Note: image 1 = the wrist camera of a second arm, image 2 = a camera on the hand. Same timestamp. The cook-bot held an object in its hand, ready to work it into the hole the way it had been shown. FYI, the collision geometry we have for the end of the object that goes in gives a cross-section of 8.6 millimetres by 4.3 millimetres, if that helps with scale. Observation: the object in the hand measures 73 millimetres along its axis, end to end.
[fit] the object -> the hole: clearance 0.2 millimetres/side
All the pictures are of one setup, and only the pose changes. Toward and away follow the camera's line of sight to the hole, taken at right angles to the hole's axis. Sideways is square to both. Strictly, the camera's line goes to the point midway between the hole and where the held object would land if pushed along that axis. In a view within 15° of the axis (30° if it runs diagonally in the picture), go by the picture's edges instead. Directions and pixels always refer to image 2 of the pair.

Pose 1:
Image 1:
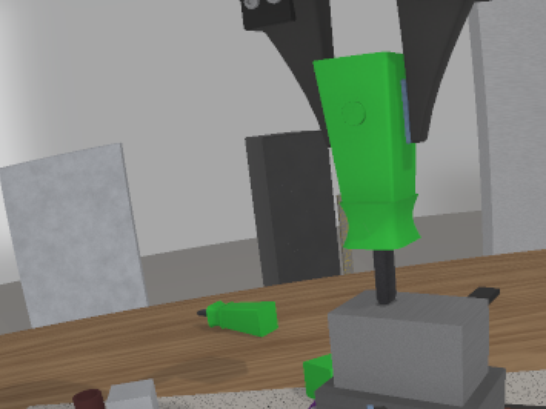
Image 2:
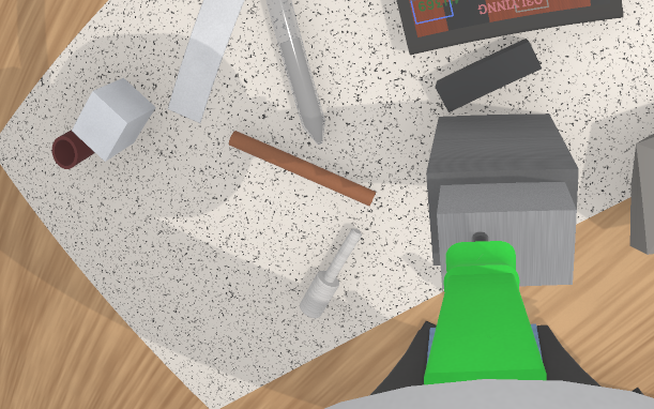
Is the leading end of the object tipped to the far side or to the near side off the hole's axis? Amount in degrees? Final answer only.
0°
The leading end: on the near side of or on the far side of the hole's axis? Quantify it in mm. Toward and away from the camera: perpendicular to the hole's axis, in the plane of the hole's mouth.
0.0 mm
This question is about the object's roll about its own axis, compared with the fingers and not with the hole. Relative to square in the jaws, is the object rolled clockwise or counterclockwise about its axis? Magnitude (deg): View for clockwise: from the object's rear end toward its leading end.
0°

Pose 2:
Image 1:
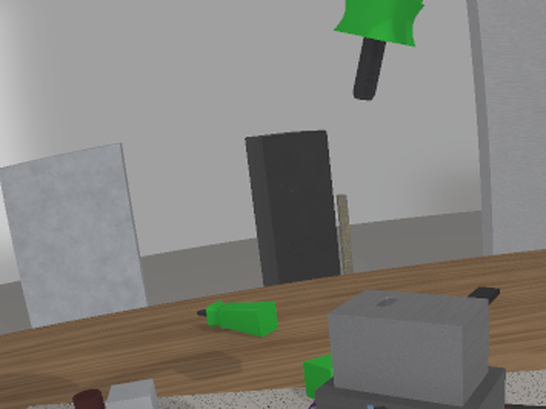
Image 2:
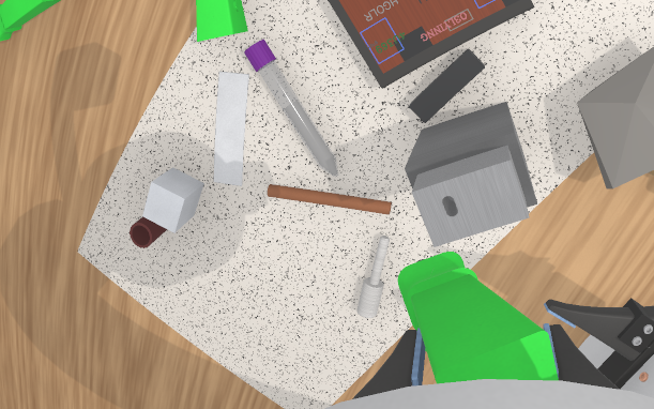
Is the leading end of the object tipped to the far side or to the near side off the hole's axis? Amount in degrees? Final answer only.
Far side, 9°
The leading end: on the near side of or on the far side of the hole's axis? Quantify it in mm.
Near side, 1.4 mm
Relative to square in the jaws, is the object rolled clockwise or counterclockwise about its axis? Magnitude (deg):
Counterclockwise, 12°

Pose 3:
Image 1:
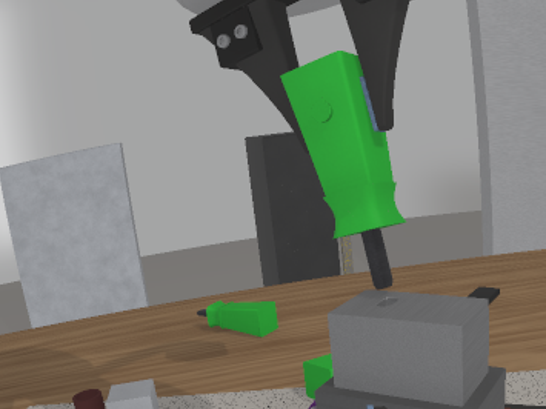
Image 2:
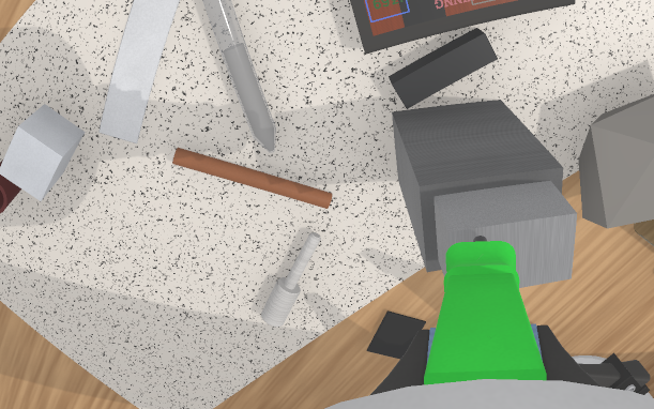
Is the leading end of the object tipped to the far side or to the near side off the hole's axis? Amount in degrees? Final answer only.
Far side, 11°
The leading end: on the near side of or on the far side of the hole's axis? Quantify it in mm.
Near side, 6.8 mm
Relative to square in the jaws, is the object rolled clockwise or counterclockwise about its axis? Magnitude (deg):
0°
